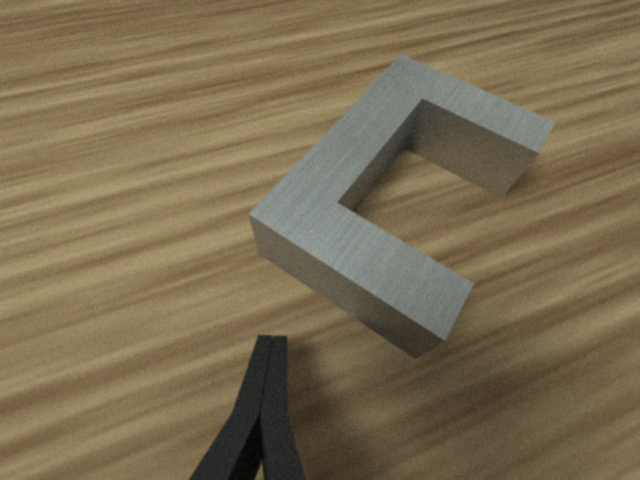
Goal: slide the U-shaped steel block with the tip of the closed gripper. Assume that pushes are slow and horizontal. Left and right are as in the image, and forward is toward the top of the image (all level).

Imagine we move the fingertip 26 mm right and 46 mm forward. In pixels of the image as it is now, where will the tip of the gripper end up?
(352, 229)

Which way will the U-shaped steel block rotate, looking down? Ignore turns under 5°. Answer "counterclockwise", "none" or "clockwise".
none
